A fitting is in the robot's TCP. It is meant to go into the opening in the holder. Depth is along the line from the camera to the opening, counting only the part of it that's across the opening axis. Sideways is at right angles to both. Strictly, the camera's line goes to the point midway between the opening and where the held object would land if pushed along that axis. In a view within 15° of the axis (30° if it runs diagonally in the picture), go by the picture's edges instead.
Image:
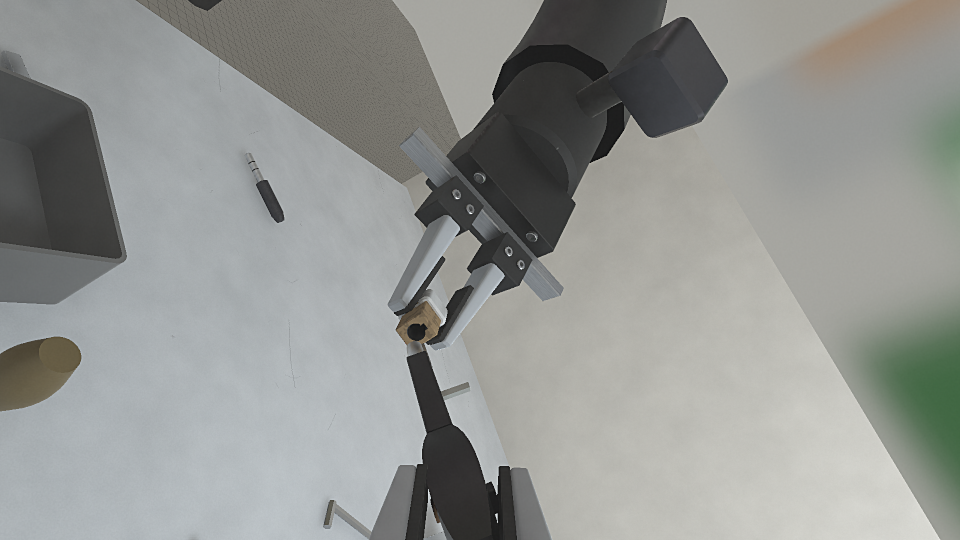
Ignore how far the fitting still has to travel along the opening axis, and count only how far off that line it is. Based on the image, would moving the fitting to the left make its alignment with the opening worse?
No
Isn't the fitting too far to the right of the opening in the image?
Yes
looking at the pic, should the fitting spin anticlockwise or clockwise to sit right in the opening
anticlockwise
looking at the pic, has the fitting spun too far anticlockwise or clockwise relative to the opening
clockwise
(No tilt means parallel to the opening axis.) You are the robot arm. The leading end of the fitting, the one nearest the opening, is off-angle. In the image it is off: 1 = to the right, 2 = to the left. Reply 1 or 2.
2
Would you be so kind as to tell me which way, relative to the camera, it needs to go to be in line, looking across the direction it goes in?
Toward the camera
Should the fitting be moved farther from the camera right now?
No
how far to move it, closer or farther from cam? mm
closer, 2.1 mm
